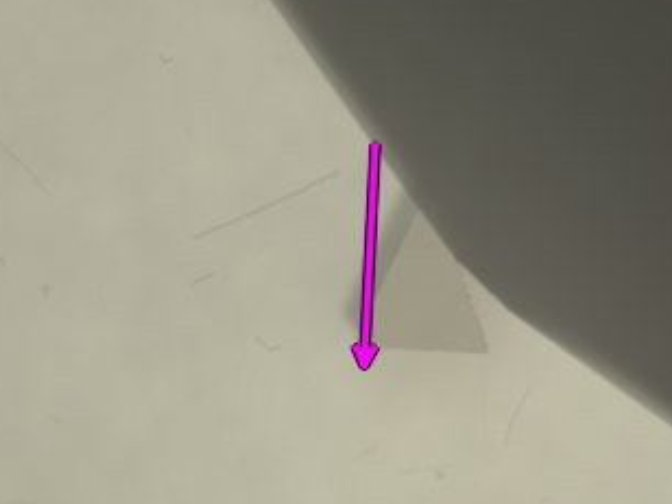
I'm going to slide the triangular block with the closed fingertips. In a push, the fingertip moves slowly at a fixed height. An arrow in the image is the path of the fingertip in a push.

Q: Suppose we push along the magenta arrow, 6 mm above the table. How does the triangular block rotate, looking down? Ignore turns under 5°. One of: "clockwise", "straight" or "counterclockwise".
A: counterclockwise
